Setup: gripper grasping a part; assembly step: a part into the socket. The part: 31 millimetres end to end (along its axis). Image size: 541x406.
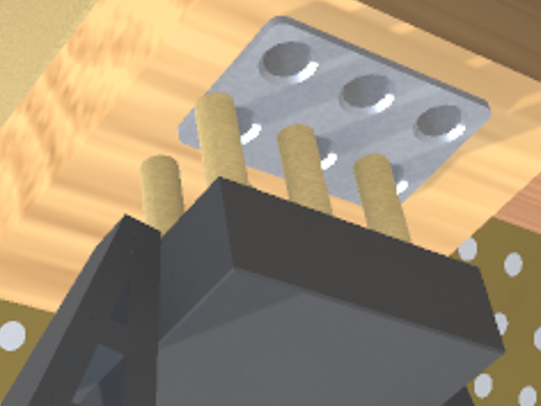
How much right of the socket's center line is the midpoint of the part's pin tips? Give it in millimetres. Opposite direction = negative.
-10
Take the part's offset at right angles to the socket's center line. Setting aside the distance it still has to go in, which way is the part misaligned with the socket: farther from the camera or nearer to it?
Farther
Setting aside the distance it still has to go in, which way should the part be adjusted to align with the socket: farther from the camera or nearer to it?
Nearer
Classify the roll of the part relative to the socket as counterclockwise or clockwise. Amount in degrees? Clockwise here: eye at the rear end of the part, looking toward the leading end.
clockwise, 1°
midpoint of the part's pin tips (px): (267, 167)
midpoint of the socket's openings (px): (338, 125)
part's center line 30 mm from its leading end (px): (307, 373)
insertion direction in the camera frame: [-0.18, -0.68, 0.71]
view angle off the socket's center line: 48°
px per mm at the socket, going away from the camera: 5.4
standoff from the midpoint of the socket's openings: 3 mm
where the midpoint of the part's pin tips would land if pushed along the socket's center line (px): (264, 151)
